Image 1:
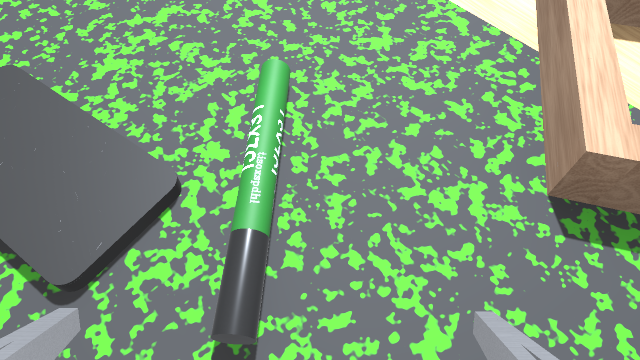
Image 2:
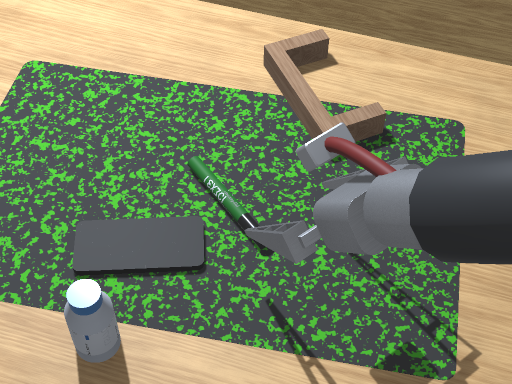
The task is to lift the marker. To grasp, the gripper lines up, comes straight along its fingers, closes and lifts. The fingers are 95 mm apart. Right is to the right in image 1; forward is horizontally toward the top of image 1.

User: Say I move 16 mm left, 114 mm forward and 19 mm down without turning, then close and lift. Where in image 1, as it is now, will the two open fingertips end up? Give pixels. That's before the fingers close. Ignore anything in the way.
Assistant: (148, 62) and (368, 64)

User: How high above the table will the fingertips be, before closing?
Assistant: 41 mm

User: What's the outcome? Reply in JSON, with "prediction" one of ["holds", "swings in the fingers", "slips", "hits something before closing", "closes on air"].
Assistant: {"prediction": "closes on air"}
